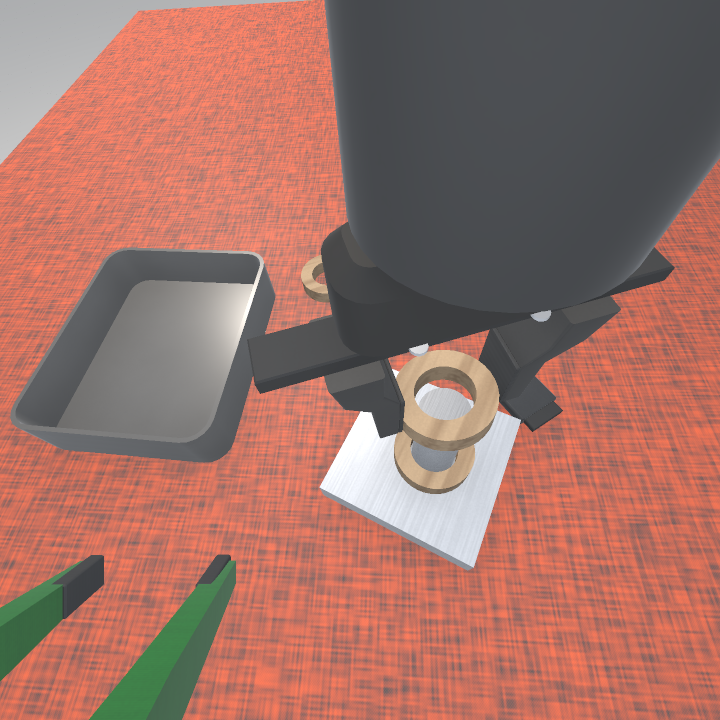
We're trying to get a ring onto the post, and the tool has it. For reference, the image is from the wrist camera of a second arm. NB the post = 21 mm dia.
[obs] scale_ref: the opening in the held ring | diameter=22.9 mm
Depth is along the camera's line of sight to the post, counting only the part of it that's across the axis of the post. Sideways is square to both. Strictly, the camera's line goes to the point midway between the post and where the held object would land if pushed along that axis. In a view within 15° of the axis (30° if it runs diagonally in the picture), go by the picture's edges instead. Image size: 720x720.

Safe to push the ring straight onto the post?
No. Swing the ring's rear end 5 deg right, pivoting on its leading end. Move the ring 1.2 mm right and 1.8 mm towards the camera. Then push it straight on.

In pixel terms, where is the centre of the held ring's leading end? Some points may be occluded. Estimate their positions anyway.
(443, 404)

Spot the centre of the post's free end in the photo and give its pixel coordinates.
(445, 411)

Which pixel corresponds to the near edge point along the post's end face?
(438, 435)

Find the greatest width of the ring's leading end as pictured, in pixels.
101 px

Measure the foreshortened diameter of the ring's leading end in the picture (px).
87 px

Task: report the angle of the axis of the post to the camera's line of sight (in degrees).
26 deg

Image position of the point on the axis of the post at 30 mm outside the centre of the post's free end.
(456, 372)

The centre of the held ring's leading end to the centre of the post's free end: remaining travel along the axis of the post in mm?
1.7 mm

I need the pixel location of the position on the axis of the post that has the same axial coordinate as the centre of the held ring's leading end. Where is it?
(445, 409)

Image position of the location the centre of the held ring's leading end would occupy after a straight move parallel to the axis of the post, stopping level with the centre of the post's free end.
(443, 406)
